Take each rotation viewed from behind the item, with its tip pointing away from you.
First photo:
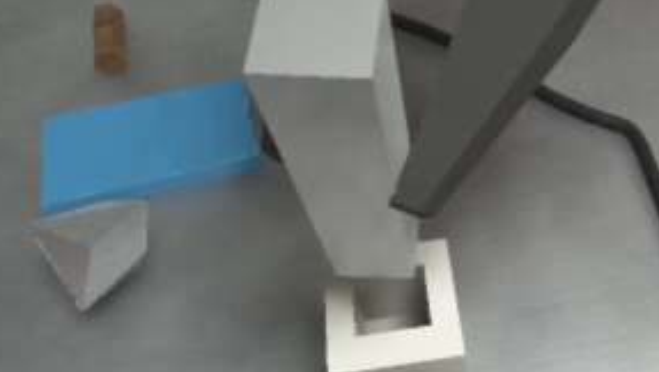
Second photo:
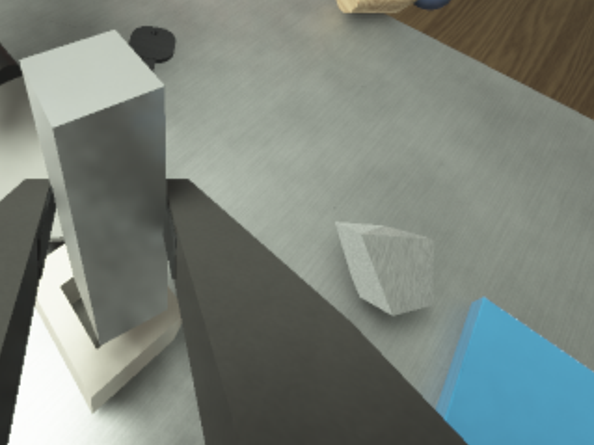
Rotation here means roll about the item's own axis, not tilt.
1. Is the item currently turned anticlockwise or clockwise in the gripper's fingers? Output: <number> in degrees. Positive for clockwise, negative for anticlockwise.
-24

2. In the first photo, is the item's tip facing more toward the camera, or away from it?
Away
